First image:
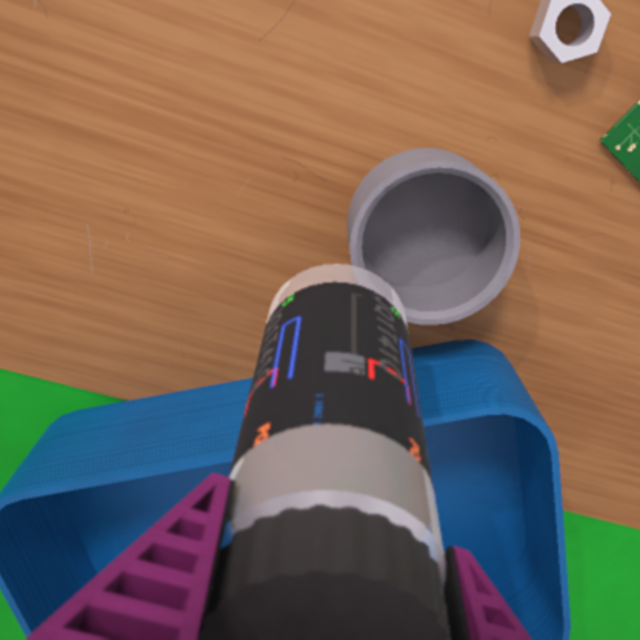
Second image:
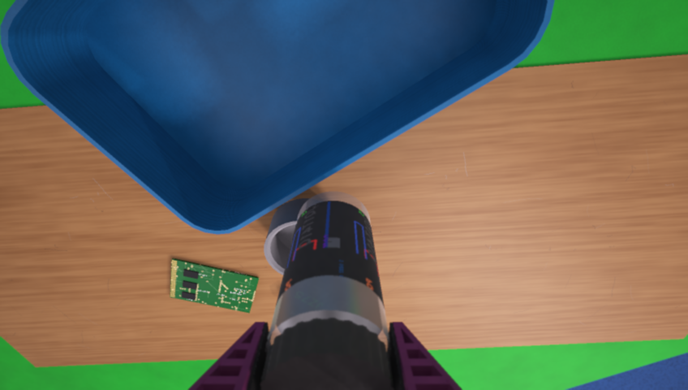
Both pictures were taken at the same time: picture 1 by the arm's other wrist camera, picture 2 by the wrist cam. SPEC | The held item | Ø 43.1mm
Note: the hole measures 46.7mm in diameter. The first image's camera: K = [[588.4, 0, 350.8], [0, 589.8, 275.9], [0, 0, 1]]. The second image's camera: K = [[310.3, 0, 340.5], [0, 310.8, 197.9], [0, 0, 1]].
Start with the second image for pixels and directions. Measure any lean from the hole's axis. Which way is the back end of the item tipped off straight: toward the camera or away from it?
The back end is tipped toward the camera.
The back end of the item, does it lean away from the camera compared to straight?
No
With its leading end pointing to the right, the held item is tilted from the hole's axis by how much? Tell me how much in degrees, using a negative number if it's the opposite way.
1
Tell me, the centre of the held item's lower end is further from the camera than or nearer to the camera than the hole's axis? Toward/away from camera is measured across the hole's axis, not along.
Nearer
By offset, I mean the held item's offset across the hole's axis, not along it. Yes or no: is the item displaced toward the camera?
Yes
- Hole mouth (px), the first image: (435, 247)
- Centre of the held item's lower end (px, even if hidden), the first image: (337, 322)
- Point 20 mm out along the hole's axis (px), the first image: (447, 268)
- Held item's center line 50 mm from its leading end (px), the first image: (332, 431)
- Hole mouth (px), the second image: (304, 252)
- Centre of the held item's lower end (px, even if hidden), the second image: (333, 222)
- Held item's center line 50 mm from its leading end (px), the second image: (331, 279)
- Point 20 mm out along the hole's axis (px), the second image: (301, 275)
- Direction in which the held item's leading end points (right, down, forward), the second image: [0.00, -0.45, 0.89]
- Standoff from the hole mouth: 8 mm
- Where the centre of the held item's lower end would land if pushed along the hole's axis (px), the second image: (334, 214)
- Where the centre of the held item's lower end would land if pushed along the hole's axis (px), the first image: (336, 311)
